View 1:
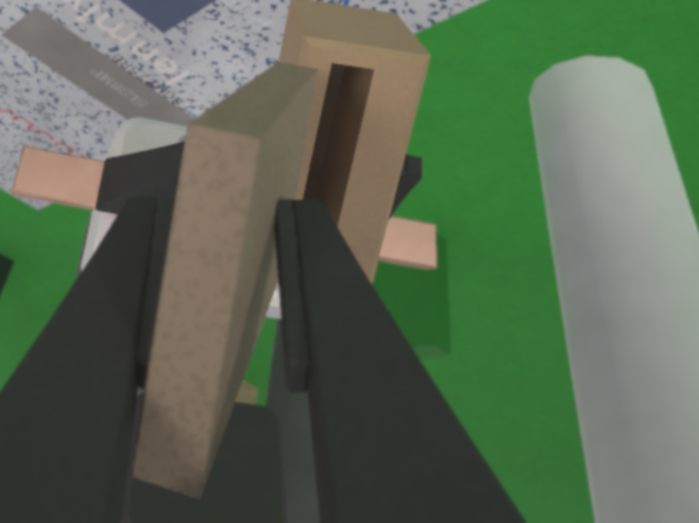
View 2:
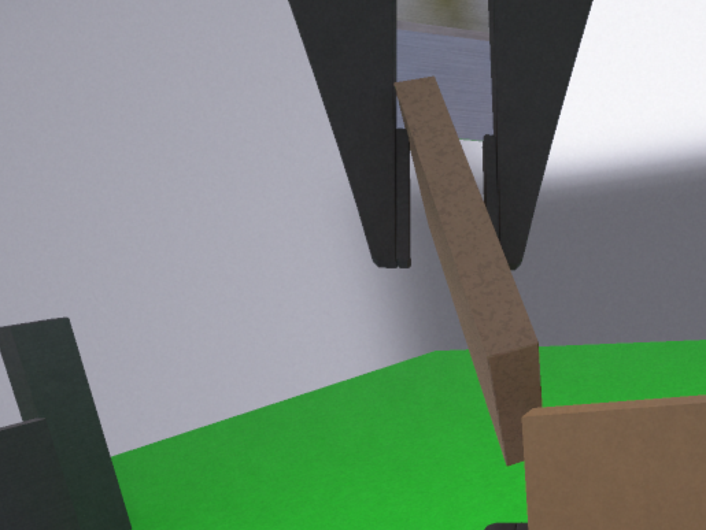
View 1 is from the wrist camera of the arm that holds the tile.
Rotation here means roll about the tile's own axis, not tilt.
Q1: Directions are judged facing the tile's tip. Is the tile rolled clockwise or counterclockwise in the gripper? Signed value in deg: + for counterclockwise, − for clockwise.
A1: 9

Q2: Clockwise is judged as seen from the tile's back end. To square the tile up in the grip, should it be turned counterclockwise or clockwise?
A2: counterclockwise

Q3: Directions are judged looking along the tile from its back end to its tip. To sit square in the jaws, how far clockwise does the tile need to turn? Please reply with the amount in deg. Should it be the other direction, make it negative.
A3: -9

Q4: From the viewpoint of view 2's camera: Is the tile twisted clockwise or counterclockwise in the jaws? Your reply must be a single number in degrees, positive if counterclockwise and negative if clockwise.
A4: 9
